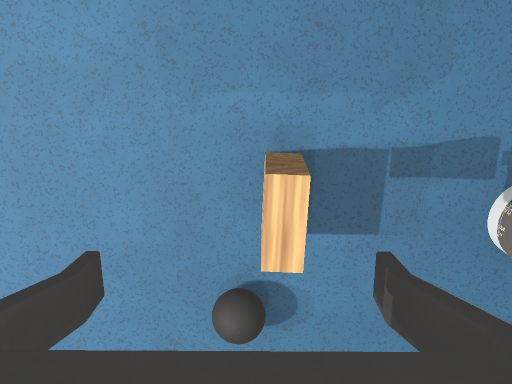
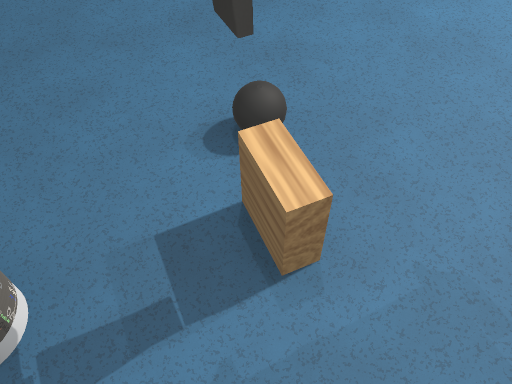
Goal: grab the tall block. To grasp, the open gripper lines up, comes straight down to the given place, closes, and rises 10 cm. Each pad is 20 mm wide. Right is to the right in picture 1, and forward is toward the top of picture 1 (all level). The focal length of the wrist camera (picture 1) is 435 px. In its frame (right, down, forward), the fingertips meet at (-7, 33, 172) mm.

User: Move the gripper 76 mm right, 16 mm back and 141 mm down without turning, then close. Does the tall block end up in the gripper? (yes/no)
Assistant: no
